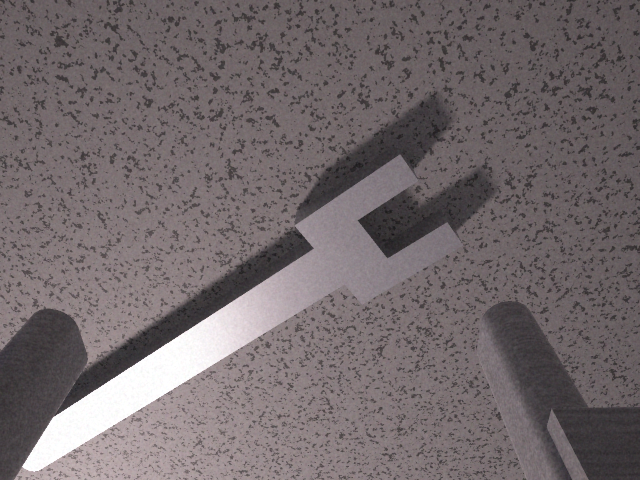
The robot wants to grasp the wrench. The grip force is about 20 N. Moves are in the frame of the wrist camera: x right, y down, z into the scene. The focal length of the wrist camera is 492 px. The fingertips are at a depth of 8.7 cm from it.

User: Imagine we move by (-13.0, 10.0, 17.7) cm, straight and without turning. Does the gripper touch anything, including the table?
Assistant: No

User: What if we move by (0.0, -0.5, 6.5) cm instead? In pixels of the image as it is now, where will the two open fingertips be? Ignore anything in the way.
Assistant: (186, 278) and (408, 274)

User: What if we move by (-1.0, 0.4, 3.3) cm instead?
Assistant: (110, 323) and (392, 319)
